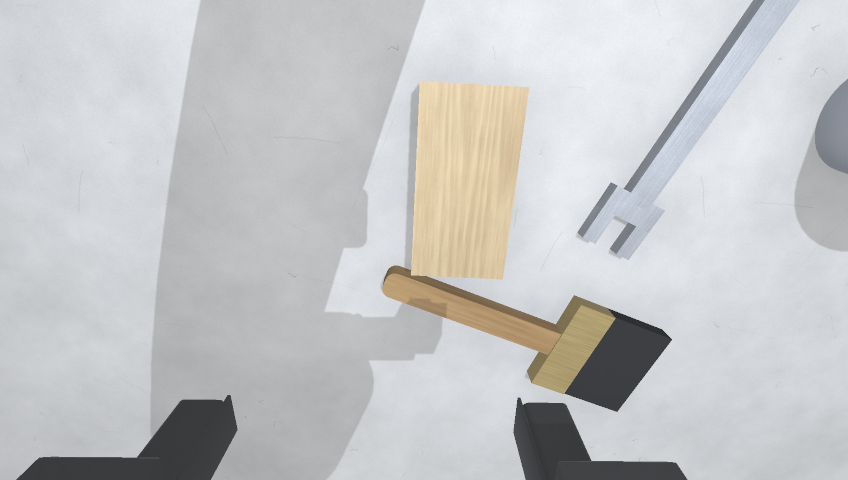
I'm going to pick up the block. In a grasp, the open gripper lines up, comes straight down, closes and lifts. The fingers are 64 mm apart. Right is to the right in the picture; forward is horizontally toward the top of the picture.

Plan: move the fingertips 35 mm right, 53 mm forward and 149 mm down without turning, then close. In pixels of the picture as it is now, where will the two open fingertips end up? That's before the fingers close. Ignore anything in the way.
(407, 118) and (528, 120)

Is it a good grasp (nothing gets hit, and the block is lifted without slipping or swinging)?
Yes.

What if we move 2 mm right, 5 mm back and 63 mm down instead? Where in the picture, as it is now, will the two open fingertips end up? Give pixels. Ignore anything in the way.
(316, 294) and (484, 296)

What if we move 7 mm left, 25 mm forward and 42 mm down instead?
(259, 242) and (470, 244)

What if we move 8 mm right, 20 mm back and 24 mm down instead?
(307, 403) and (518, 405)

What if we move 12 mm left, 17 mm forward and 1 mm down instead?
(165, 348) and (462, 351)

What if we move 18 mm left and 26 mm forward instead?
(125, 312) and (439, 316)

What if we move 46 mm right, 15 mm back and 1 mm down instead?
(435, 455) and (695, 457)

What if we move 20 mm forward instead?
(218, 338) and (523, 341)

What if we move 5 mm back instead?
(238, 428) and (513, 431)
